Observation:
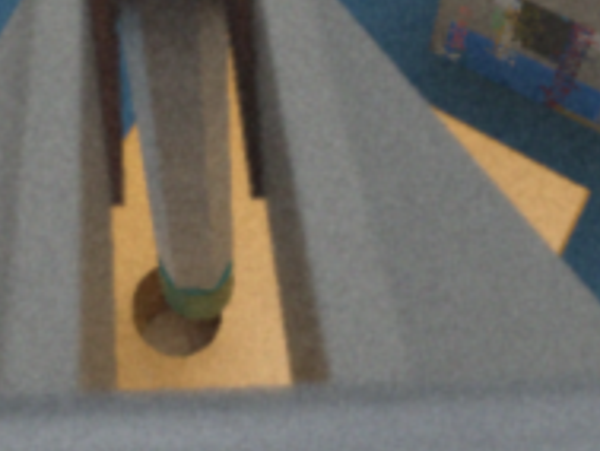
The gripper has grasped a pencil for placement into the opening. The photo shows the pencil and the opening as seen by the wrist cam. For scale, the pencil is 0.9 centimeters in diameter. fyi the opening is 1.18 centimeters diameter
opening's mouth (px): [176, 309]
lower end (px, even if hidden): [197, 284]
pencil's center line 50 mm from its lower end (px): [183, 129]
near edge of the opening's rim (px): [181, 357]
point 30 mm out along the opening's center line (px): [167, 234]
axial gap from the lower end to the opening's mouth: 11 mm
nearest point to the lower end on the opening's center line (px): [173, 284]
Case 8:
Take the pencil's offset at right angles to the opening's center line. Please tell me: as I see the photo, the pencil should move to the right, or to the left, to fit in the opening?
To the left
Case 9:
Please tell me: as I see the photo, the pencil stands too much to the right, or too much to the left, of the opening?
Too much to the right
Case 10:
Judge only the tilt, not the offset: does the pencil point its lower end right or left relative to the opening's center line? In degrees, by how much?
right, 0.2°
